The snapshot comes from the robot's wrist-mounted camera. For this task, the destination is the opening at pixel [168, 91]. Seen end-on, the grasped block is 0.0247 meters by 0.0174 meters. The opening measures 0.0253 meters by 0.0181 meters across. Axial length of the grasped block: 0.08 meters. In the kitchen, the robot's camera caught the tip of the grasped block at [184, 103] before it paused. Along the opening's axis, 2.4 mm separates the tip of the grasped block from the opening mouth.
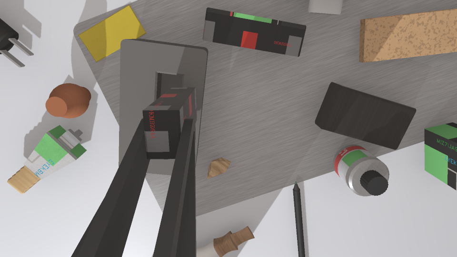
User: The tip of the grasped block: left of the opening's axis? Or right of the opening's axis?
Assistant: Right
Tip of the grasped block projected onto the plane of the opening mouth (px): [185, 102]
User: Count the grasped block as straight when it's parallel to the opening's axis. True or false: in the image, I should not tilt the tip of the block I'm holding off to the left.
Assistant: False
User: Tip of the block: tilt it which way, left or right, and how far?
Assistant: 2° to the left
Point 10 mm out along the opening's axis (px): [166, 94]
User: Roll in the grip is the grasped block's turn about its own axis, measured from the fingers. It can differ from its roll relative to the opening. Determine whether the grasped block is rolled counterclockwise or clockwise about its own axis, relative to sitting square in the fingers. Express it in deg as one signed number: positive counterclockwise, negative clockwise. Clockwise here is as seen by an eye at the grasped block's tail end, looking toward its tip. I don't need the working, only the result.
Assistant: 1
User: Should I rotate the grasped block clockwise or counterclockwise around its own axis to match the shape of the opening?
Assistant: Clockwise
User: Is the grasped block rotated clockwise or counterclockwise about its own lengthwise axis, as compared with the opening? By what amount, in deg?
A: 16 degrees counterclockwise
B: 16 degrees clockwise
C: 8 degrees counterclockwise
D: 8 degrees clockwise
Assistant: C
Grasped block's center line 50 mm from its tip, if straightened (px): [176, 123]
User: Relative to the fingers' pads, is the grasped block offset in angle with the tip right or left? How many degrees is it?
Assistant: Left, 1 degree
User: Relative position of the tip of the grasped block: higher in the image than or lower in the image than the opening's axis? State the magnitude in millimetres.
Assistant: Lower, 9.0 mm
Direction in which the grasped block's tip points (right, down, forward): [-0.01, -0.28, 0.96]
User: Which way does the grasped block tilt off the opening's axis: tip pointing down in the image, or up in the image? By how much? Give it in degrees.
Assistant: Down, 2 degrees
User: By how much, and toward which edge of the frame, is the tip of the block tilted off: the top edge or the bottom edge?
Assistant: 2° toward the bottom edge
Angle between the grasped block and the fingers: 22 degrees
